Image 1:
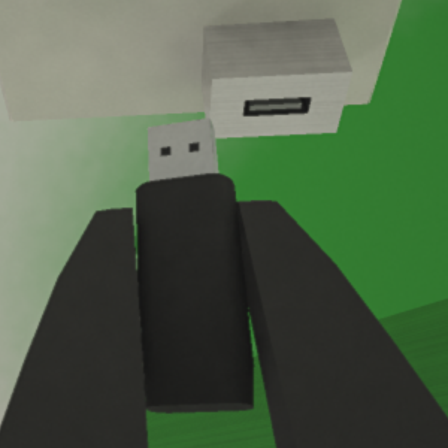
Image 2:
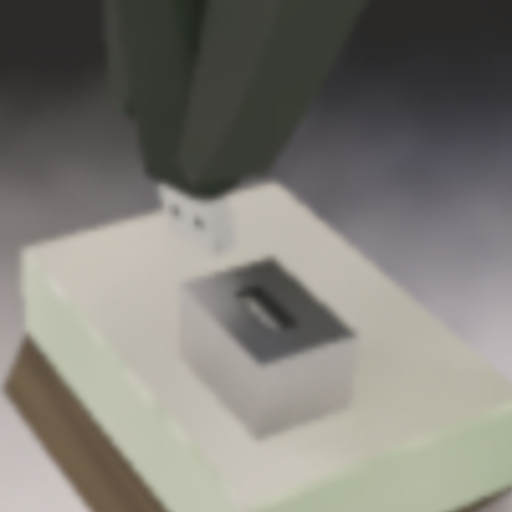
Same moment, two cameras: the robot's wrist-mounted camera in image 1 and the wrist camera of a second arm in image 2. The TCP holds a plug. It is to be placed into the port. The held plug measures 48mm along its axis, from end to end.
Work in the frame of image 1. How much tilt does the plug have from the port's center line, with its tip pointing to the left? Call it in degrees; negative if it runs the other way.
-3

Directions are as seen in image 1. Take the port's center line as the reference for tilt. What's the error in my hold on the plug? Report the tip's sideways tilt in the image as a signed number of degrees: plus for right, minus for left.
3°

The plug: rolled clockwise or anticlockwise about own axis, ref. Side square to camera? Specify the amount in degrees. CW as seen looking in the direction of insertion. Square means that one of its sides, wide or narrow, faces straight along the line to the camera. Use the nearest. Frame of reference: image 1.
11° anticlockwise

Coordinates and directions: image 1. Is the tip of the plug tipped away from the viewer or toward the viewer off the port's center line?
toward

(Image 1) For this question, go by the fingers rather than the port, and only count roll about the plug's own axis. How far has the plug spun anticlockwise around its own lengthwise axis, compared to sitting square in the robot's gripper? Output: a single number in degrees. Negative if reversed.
15

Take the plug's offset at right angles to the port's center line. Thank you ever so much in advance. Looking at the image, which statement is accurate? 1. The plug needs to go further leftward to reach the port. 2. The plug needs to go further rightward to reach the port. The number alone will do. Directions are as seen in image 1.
2

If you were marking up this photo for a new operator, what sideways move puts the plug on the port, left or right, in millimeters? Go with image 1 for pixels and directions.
Right, 18.2 mm

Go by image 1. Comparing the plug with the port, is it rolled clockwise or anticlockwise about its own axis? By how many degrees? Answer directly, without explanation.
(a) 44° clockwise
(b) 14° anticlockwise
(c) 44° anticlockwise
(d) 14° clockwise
b

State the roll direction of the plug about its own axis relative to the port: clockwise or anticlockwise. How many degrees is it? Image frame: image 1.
14° anticlockwise
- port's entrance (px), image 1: (276, 106)
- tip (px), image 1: (180, 127)
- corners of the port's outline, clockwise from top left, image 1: (244, 100), (311, 96), (308, 113), (242, 116)
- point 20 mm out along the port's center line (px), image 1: (297, 196)
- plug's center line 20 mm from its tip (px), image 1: (187, 228)
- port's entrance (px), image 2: (266, 308)
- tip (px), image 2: (202, 239)
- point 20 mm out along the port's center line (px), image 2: (273, 195)
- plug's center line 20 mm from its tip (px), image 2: (185, 134)
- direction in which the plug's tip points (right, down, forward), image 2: [0.01, 0.77, 0.64]
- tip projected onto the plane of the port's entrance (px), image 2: (202, 254)
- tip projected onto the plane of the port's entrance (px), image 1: (179, 116)
